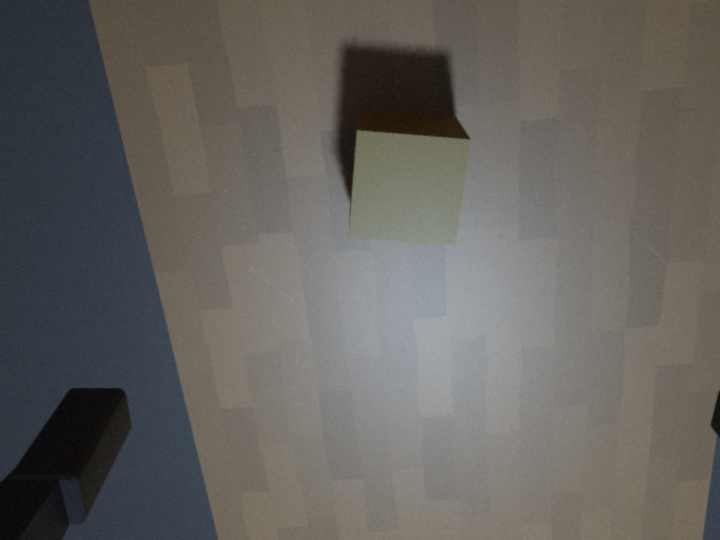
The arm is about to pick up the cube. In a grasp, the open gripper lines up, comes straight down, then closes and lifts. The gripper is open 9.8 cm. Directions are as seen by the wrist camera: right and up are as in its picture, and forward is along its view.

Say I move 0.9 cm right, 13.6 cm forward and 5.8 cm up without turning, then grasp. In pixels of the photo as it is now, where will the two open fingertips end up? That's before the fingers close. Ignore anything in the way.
(280, 174) and (546, 173)

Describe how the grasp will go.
It's held firmly, and lifts cleanly.
